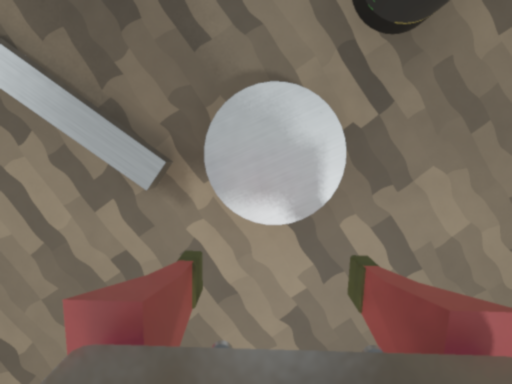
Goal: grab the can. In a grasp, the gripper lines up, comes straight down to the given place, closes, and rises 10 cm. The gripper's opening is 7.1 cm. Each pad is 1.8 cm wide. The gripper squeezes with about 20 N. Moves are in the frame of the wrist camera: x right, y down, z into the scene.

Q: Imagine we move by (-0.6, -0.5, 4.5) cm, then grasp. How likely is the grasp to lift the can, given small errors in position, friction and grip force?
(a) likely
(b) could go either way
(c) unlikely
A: c

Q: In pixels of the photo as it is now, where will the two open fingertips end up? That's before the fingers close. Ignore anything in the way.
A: (208, 243) and (316, 246)

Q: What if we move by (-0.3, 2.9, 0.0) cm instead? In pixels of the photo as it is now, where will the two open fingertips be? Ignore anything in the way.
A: (197, 331) and (342, 335)

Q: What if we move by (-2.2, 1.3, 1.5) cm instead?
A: (167, 287) and (297, 291)

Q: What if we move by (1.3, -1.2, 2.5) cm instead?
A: (233, 237) and (356, 241)

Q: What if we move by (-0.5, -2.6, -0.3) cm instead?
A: (190, 219) and (339, 223)

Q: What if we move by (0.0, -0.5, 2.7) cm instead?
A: (212, 249) and (332, 252)

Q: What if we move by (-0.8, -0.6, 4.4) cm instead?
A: (203, 242) and (312, 245)

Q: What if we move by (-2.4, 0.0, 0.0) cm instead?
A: (153, 271) and (298, 275)

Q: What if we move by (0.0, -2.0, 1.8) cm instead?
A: (209, 225) and (336, 229)
